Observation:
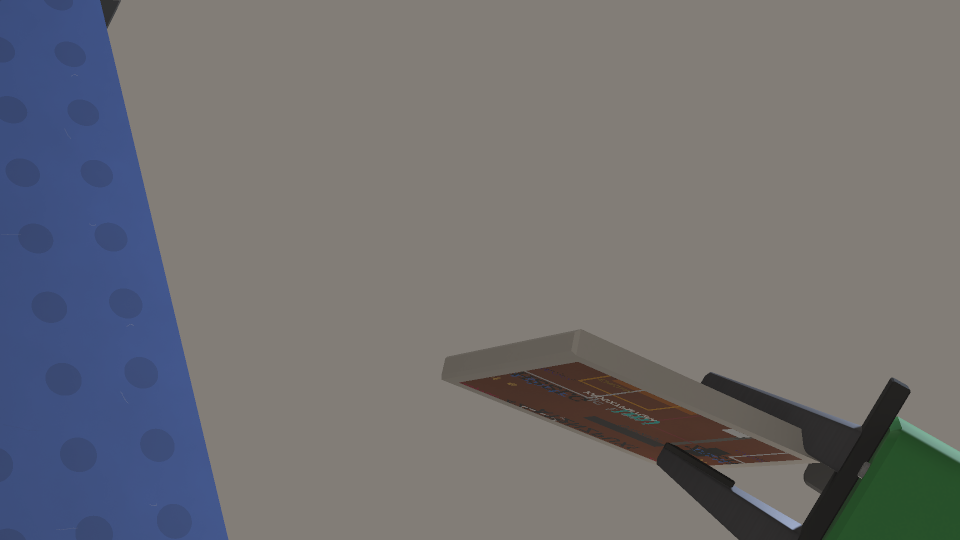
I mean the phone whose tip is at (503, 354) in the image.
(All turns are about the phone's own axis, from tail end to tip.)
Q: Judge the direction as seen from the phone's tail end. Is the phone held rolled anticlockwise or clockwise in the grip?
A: Clockwise
